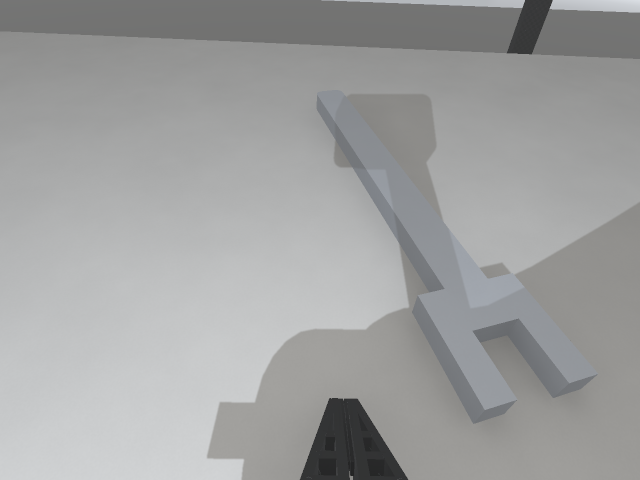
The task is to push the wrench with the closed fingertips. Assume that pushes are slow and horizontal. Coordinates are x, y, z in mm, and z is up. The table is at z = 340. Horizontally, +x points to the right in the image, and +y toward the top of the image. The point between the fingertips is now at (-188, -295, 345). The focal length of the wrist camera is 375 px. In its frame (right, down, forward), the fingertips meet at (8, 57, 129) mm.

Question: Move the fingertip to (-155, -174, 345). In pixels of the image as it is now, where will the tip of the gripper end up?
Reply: (391, 192)

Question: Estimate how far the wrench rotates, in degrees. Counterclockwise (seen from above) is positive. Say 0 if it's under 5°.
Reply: 0

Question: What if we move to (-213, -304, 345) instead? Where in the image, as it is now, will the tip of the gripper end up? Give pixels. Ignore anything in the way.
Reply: (269, 431)
